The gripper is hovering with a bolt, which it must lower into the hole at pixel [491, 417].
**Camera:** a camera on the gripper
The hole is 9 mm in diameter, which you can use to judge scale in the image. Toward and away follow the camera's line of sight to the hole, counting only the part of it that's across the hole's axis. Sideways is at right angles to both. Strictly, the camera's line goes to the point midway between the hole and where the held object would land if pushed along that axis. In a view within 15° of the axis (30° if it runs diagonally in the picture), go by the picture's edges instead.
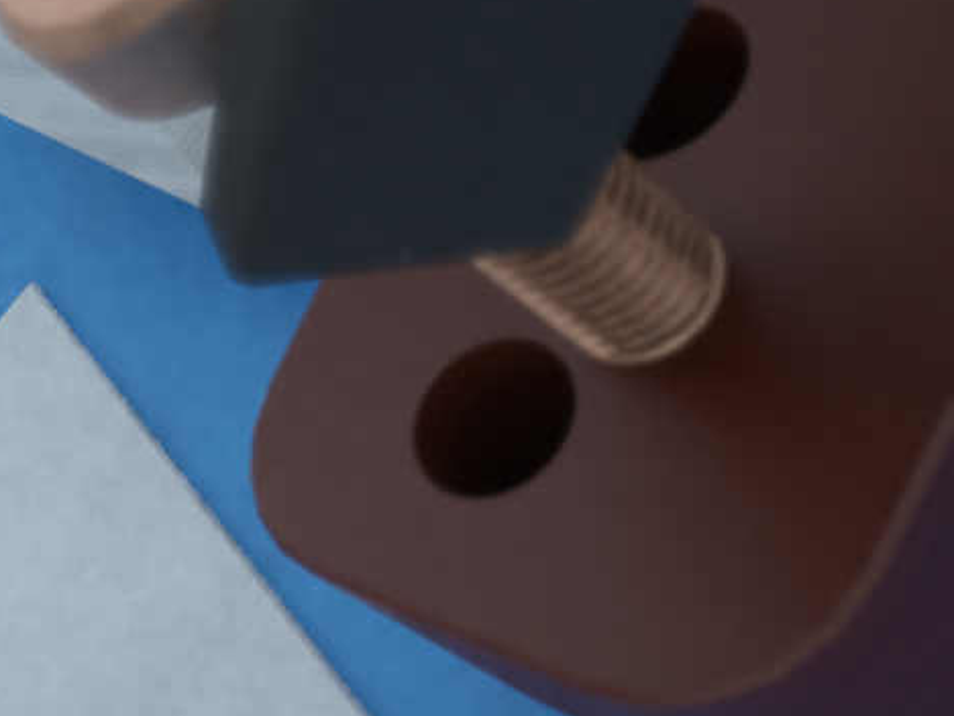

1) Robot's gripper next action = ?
Swing the bolt's rear end 3 degrees toward the top of the picture, pivoting on its tip. Shift the bolt 9.4 mm toward the bottom of the picture and 1.3 mm to the far side. Then guide it straight in.
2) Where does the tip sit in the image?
(646, 292)
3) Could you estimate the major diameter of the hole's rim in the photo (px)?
180
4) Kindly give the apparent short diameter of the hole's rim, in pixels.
142
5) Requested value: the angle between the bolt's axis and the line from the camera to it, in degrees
36
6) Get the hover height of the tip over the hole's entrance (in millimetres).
0.3
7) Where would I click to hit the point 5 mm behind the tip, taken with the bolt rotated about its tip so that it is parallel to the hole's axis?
(601, 246)
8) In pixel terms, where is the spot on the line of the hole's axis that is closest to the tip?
(488, 415)
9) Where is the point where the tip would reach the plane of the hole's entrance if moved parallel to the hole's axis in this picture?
(648, 295)
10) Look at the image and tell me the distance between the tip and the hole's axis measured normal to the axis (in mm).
9.5
